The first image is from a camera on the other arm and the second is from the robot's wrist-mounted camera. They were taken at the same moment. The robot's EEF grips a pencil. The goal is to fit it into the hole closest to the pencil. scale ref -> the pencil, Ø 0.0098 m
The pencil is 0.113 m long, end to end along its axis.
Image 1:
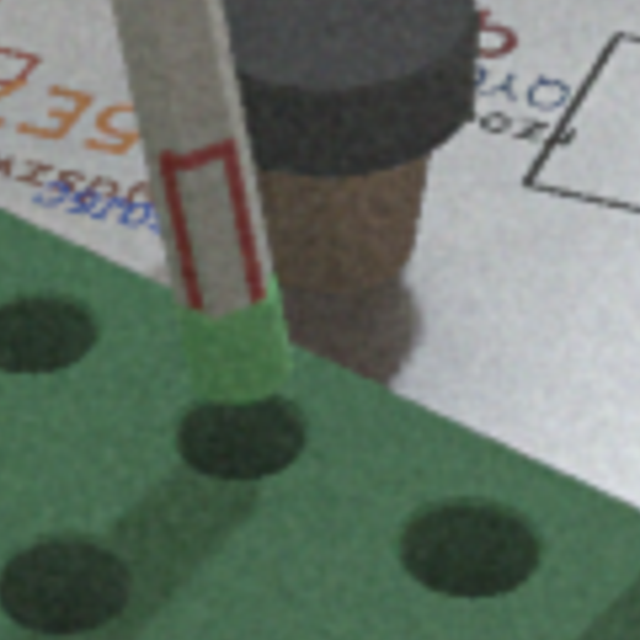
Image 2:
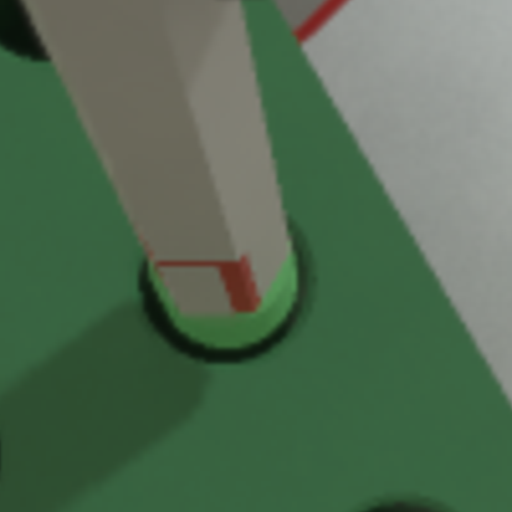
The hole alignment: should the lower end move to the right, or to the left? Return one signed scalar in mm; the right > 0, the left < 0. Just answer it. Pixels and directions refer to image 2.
0.0
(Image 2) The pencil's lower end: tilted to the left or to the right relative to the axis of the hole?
Right
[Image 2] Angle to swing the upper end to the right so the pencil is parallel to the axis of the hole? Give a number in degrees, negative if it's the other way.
+7
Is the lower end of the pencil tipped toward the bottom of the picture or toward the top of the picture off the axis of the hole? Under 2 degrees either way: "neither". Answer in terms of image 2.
Down
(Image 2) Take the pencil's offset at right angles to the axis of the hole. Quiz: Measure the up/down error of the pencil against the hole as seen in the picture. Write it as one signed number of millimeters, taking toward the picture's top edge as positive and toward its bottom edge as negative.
-1.2 mm
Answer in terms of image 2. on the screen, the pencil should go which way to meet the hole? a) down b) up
b
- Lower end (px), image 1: (242, 378)
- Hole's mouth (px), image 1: (240, 433)
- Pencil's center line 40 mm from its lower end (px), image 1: (171, 27)
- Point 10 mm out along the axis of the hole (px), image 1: (237, 352)
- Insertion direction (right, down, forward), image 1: [0.10, 0.82, 0.57]
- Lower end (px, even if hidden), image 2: (228, 282)
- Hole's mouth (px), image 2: (223, 279)
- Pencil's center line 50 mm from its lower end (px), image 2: (168, 106)
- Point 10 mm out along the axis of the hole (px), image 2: (230, 261)
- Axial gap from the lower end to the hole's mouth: 7.7 mm
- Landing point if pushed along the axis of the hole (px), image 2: (223, 295)
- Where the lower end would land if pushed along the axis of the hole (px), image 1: (244, 440)
